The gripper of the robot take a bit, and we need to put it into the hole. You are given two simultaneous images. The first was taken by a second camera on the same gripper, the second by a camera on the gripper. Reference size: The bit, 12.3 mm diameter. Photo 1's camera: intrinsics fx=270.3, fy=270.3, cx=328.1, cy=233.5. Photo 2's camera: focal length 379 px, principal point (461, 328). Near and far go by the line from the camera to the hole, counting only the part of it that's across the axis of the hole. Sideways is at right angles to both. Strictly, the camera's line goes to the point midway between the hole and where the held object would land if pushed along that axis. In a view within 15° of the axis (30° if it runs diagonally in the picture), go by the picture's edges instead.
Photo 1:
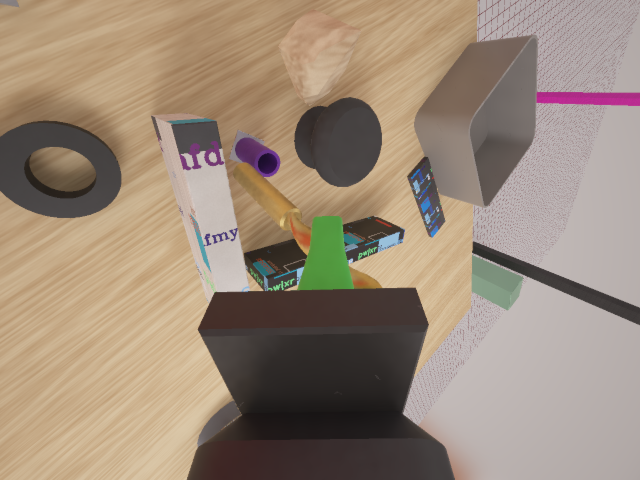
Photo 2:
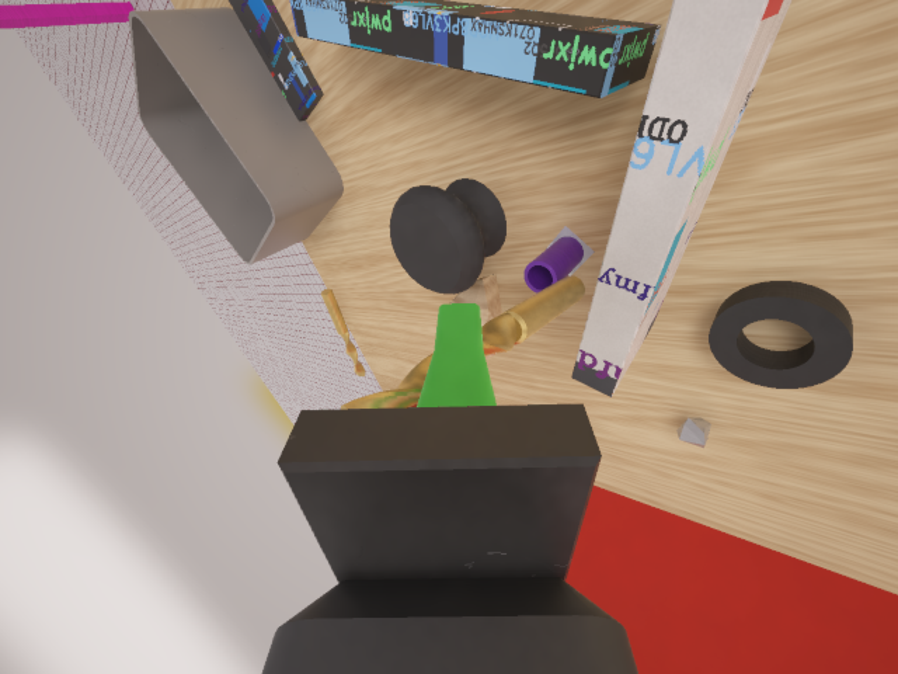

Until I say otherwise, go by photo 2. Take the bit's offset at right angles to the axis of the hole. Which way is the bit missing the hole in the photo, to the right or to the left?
It's missing it to the right.
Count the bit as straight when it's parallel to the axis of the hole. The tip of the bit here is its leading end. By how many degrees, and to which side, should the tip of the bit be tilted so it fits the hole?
8° to the left
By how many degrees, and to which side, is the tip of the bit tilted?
8° to the right
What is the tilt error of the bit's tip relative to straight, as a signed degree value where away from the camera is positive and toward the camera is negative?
+6°
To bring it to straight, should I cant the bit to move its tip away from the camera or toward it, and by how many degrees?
Tip toward the camera, 6°
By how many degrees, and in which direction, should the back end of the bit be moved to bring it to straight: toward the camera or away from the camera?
6°, away from the camera
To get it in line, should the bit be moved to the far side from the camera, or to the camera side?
To the far side from the camera, 9.2 mm.
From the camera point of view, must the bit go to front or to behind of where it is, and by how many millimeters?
To behind, 9.2 mm
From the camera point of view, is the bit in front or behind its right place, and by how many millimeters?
In front, 9.2 mm
